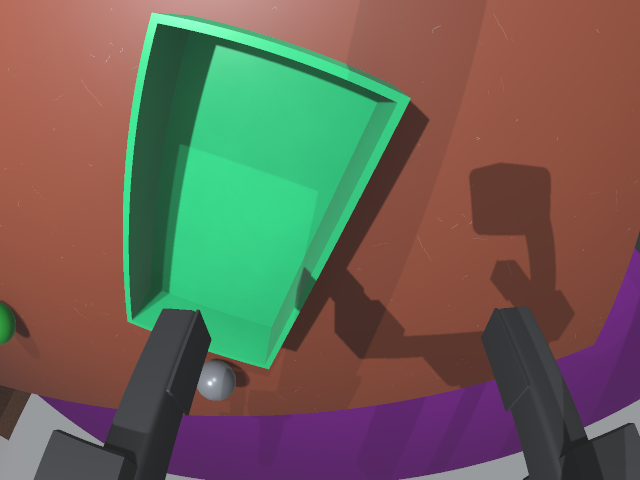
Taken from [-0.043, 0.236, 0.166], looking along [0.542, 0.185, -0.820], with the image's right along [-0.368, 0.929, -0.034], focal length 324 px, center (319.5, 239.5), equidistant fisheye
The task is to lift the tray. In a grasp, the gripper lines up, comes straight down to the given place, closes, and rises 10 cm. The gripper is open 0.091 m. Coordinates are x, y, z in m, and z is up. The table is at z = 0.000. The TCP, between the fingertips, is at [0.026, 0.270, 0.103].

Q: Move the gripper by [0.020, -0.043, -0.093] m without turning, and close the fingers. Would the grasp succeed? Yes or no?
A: No

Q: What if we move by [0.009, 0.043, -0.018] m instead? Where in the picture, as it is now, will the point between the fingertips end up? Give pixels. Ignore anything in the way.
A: [433, 331]

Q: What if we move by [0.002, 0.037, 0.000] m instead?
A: [441, 354]

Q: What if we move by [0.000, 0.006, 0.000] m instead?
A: [367, 334]

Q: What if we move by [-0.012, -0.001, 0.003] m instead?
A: [363, 310]

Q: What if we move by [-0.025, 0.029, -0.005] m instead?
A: [468, 287]

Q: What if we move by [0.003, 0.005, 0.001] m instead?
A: [360, 340]
